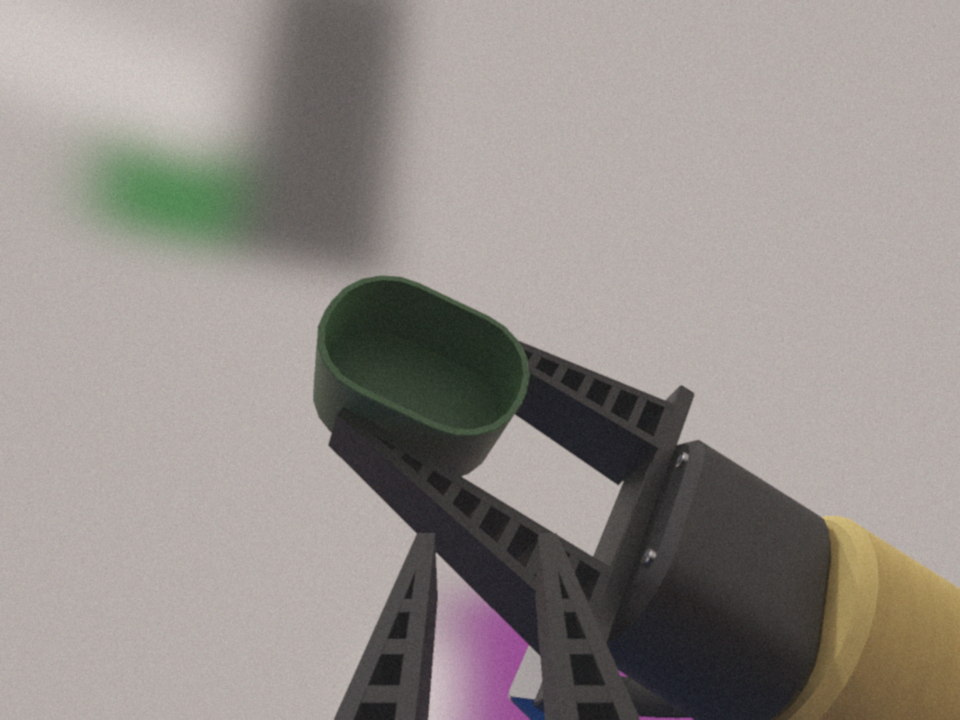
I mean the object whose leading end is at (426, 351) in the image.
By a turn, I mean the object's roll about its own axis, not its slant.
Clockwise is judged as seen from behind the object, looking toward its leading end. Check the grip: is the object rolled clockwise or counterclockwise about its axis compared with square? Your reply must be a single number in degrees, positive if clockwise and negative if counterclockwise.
8
